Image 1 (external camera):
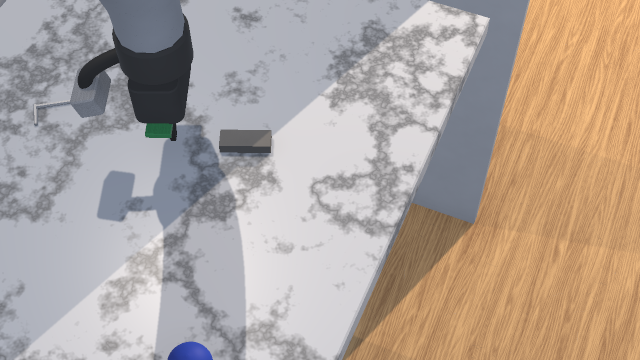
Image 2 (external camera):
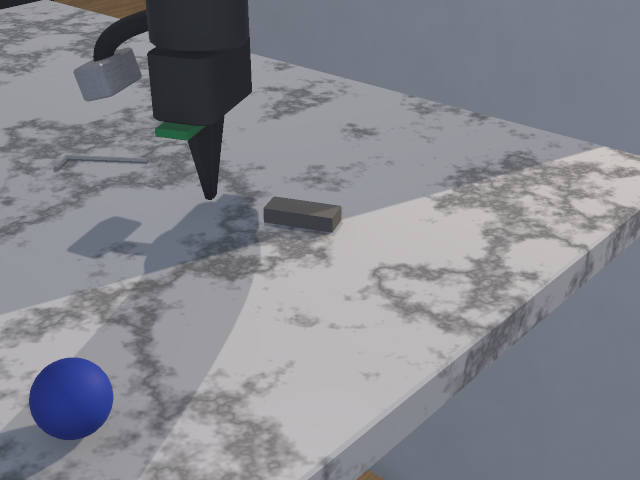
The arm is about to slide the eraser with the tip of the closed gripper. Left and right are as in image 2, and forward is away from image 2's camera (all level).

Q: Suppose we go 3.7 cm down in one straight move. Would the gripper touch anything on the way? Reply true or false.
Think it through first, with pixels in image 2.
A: Path of the gripper's tip: (211, 197) to (214, 241)
Height above the table: 0.7 cm to -3.0 cm
After 0.7 cm, a finger hits the table at (208, 205).
Answer: true
